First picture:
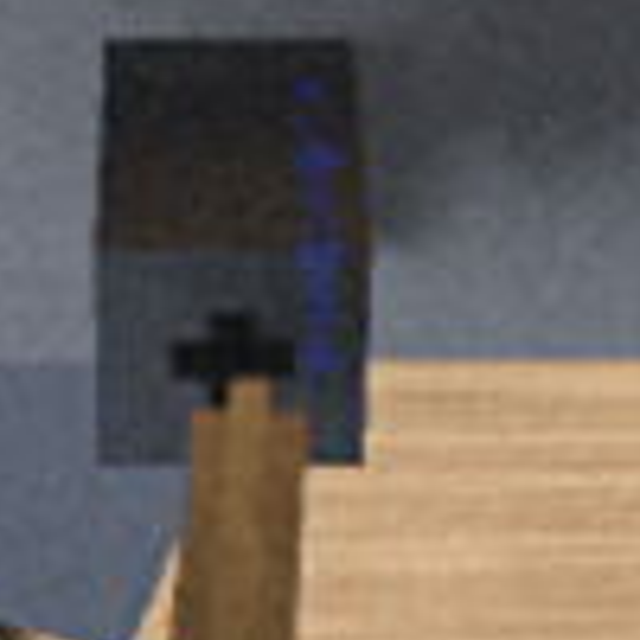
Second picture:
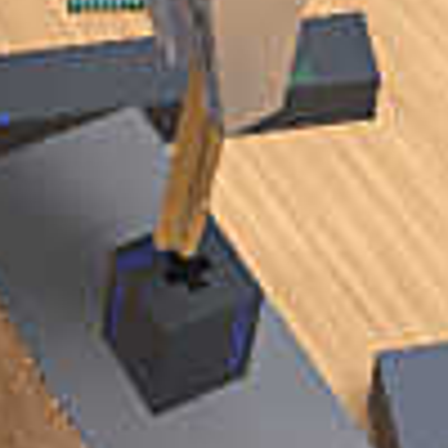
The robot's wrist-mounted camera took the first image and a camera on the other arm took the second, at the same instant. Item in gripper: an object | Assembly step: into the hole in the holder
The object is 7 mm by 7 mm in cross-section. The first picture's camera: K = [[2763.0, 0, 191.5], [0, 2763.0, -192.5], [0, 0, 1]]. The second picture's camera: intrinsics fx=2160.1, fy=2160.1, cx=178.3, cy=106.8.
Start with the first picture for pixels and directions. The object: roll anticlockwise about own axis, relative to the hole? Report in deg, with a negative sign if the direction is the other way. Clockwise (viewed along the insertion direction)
0.0

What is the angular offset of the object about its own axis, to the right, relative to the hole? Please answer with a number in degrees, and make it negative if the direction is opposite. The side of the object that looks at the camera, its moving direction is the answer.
0.0

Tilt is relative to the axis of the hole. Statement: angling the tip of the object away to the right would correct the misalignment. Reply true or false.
false

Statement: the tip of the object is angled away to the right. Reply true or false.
true

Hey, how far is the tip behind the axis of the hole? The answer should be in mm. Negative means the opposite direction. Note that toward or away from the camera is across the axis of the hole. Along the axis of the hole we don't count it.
-2.1

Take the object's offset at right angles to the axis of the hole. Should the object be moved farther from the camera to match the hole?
Yes
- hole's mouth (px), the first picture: (232, 360)
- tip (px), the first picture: (250, 426)
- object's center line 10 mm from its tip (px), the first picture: (241, 539)
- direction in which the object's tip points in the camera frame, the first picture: [0.07, -0.47, 0.88]
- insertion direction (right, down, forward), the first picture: [0.00, -0.46, 0.89]
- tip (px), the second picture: (177, 237)
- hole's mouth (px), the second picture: (187, 270)
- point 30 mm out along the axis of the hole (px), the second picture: (206, 153)
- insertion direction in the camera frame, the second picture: [-0.09, 0.63, 0.77]
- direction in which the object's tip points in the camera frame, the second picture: [-0.12, 0.57, 0.81]
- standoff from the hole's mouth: 8.9 mm
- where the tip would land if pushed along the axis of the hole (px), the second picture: (172, 270)
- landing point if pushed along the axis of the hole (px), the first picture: (247, 334)

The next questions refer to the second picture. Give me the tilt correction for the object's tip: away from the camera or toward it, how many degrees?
Toward the camera, 3.2°

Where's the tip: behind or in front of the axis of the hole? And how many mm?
0.5 mm in front
